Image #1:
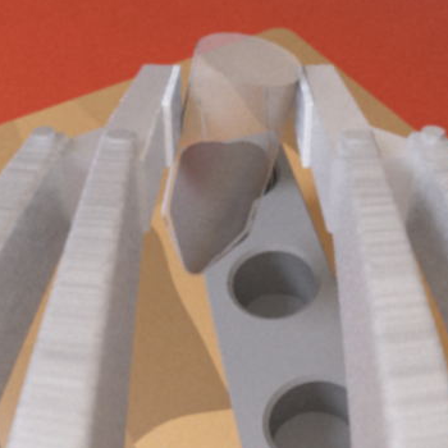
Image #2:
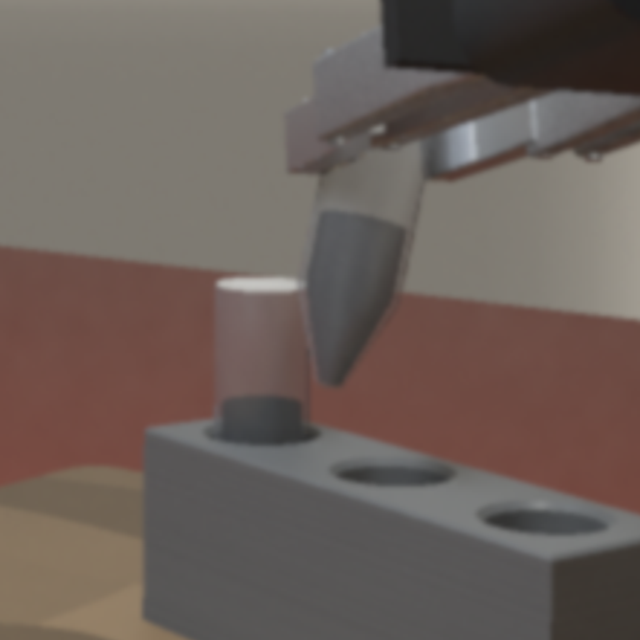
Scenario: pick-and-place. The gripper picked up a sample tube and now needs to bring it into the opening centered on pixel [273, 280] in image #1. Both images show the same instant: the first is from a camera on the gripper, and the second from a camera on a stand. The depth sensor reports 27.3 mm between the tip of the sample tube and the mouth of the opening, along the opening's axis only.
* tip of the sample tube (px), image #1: (193, 268)
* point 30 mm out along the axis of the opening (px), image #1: (270, 233)
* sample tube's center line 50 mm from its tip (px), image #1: (224, 152)
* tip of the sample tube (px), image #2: (328, 386)
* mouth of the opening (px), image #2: (392, 471)
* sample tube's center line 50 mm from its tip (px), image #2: (367, 203)
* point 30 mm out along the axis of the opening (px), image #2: (394, 363)
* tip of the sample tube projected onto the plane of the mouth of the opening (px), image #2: (327, 489)
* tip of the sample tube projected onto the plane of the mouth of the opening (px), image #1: (203, 308)
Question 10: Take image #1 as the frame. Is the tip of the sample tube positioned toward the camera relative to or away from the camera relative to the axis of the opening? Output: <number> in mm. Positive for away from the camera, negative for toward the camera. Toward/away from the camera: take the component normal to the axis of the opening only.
-8
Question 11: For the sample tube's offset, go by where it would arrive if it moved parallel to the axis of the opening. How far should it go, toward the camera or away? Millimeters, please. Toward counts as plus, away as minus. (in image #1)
-8 mm
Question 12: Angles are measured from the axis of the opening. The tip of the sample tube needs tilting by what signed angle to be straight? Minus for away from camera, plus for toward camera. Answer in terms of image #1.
-7°
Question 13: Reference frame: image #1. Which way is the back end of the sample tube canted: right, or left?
It's canted right.
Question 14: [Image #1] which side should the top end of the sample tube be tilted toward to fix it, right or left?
left
